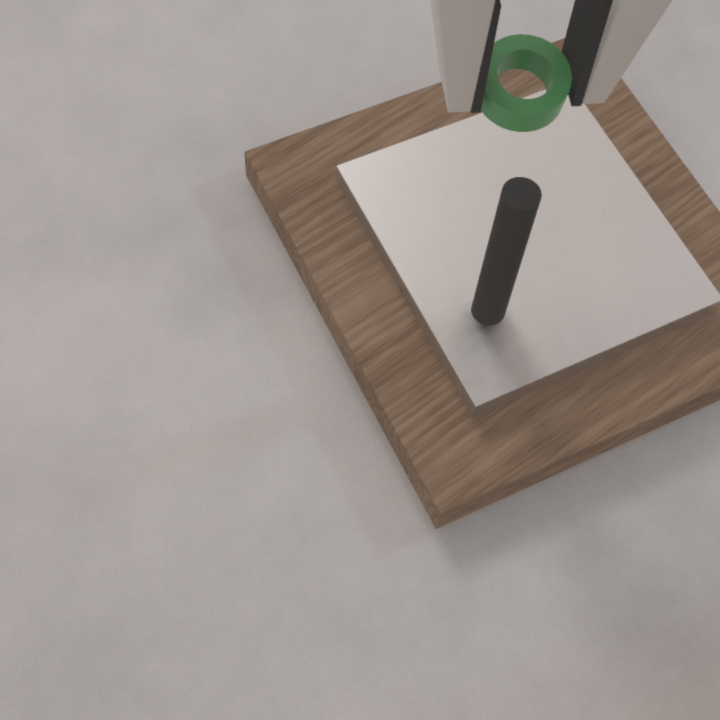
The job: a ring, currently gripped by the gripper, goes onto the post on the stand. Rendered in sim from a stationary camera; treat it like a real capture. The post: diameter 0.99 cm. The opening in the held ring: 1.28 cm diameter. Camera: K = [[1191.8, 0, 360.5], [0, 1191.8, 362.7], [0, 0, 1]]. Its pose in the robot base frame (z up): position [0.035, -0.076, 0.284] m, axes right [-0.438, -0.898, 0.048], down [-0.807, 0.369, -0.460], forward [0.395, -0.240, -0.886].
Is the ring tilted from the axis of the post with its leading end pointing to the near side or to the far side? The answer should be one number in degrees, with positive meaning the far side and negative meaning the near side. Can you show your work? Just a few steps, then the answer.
Leading end at [519, 92]
10 mm back along its center line: [527, 68]
If it were straight, that would be at [526, 63]
The difference has a component of 4.6 px to the near side
At about 3.41 px/mm, that's 4.6 / 3.41 = 1.3 mm
Its back end leans asin(1.3 / 10) = 7° that way, so its leading end points to the far side
Answer: 7

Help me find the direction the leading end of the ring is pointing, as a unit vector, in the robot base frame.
[0.14, -0.05, -0.99]

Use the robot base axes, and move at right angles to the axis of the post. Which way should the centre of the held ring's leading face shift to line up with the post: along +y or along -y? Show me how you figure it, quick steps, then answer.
Move right ≈ 6.8 mm, along [-0.66, -0.75, 0.00]
Move to the far side ≈ -9.3 mm, along [0.75, -0.66, 0.00]
y: 6.8 × -0.75 + -9.3 × -0.66 = 1.0 mm
Answer: +y

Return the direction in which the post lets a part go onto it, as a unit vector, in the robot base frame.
[0.00, 0.00, -1.00]

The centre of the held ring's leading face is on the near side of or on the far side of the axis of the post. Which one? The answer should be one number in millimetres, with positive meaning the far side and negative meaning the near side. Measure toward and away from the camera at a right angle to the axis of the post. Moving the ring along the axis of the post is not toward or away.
9.3

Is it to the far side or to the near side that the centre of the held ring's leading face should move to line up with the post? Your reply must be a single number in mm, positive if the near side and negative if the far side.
9.3

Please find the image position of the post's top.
[521, 193]

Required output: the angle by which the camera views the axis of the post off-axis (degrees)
37

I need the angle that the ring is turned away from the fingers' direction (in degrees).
11

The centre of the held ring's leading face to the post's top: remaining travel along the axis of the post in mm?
24.3 mm

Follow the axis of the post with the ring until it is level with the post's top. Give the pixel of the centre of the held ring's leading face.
[502, 157]
